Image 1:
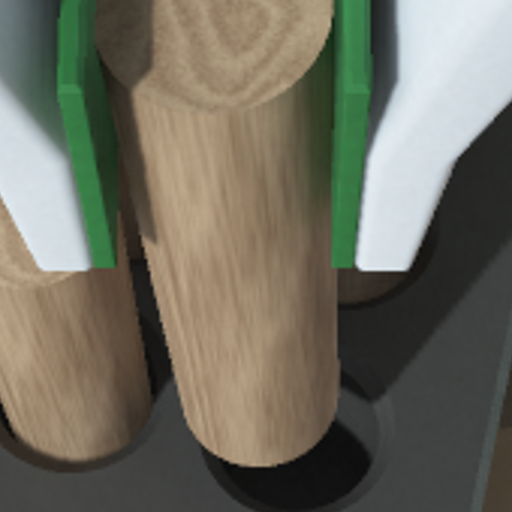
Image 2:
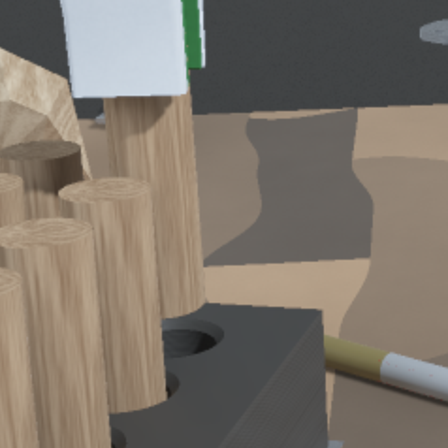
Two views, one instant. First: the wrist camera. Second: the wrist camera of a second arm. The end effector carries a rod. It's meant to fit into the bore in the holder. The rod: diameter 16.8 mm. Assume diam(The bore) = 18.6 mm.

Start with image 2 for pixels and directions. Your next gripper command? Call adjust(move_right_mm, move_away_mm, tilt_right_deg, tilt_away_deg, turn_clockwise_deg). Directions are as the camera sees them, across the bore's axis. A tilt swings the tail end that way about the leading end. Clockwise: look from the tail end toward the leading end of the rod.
adjust(0.8, 4.0, 1, 2, 0)
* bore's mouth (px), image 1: [296, 426]
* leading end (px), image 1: [259, 392]
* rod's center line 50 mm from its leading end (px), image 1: [227, 134]
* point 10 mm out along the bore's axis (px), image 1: [298, 391]
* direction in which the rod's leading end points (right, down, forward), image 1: [0.04, 0.23, 0.97]
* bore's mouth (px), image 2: [170, 337]
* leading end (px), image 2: [164, 302]
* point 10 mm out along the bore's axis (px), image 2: [167, 292]
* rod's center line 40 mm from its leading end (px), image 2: [148, 112]
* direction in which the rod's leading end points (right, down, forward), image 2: [0.03, 0.95, 0.30]
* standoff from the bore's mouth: 9.4 mm
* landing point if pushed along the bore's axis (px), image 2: [167, 345]
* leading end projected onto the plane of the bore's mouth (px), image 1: [260, 426]
